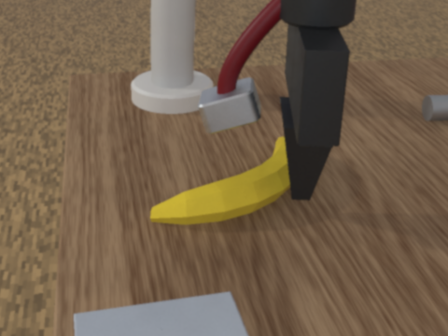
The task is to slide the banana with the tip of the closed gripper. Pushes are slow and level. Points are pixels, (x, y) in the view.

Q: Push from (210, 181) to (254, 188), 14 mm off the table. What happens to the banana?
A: It slides, and turns counterclockwise by about 15° (seen from above).
